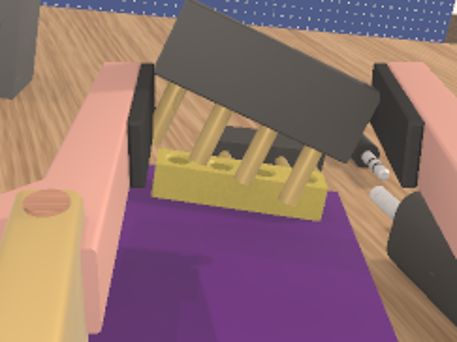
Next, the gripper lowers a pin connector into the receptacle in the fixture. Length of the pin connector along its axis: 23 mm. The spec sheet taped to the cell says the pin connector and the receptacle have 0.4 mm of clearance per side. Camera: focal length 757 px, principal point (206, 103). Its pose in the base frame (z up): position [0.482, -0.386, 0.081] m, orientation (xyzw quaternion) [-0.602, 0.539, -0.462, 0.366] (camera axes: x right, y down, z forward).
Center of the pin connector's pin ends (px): (219, 171)
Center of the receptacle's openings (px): (241, 168)
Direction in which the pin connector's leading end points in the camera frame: [-0.44, 0.89, 0.14]
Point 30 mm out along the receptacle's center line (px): (272, 11)
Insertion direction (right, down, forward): [-0.16, 0.94, 0.31]
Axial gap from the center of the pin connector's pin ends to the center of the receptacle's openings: 6.6 mm
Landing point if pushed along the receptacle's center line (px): (213, 208)

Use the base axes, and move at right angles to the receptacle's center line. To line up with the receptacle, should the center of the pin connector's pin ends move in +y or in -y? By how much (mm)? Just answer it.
-y, 5.7 mm

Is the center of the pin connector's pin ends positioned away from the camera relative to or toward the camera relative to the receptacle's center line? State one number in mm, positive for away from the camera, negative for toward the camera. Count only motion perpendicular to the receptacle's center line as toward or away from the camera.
-19.3

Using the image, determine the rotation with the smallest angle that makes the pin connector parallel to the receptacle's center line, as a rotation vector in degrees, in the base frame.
[-17, -8, 0]

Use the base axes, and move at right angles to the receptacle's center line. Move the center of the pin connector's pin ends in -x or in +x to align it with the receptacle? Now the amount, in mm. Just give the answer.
+x, 18.8 mm

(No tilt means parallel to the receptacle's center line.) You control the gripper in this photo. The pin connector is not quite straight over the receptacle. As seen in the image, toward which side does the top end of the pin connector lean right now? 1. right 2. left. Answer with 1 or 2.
1

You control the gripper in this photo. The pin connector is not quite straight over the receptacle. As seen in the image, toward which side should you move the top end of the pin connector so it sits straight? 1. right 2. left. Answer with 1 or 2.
2

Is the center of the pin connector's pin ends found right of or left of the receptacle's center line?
Left

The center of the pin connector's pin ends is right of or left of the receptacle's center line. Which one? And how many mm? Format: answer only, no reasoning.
Left, 3.6 mm

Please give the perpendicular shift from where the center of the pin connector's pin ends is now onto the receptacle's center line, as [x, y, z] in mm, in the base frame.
[18.8, -5.7, 0.0]

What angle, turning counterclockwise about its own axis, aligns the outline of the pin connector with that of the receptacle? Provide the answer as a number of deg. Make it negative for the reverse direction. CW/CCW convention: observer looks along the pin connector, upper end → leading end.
0.0

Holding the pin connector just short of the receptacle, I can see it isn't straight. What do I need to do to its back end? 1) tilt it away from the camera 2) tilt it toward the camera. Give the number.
2
